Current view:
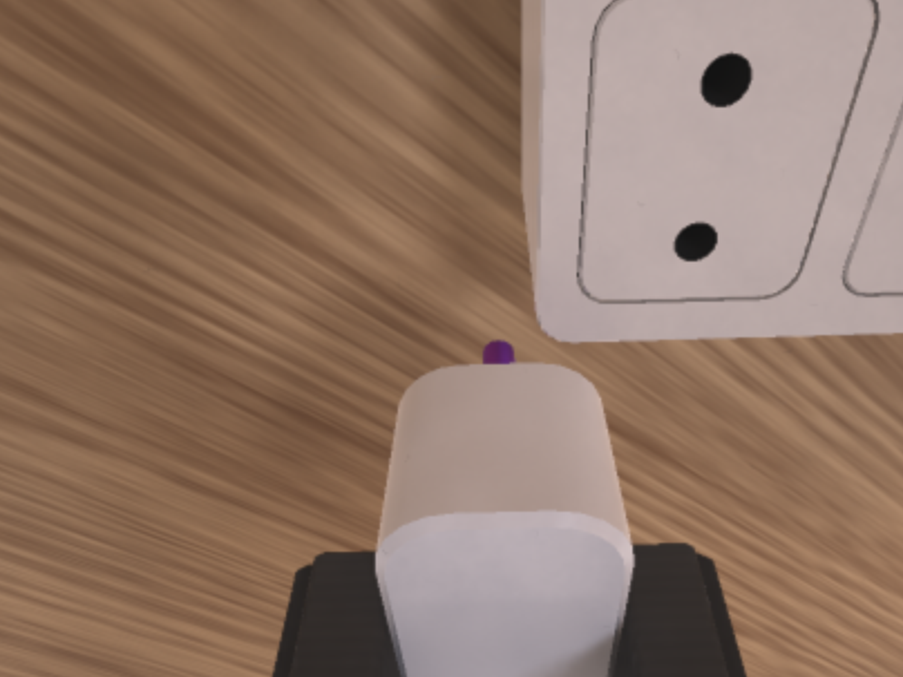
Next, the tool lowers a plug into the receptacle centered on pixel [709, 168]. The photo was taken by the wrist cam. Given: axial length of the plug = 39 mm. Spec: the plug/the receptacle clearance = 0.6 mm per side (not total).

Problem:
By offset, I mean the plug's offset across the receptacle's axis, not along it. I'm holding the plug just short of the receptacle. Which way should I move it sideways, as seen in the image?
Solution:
Right.

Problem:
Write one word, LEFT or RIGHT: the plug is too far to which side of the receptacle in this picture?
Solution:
LEFT

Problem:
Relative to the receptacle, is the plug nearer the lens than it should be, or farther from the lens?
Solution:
Farther

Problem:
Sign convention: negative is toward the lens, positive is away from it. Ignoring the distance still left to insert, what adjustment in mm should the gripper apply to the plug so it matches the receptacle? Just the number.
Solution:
-26
